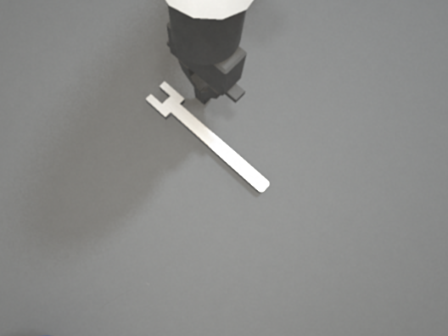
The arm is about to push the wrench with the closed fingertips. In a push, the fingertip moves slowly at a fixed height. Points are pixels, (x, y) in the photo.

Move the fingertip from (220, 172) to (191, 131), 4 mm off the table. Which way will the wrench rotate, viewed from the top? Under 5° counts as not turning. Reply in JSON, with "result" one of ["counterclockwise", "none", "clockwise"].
{"result": "none"}
